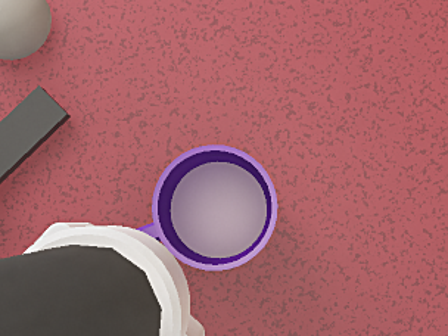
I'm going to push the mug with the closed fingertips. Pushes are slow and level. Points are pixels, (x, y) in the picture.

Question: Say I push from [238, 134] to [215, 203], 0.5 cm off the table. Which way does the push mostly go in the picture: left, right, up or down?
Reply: down

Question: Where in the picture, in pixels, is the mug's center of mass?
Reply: [209, 211]

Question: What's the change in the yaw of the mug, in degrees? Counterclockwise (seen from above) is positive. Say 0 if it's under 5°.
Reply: 0
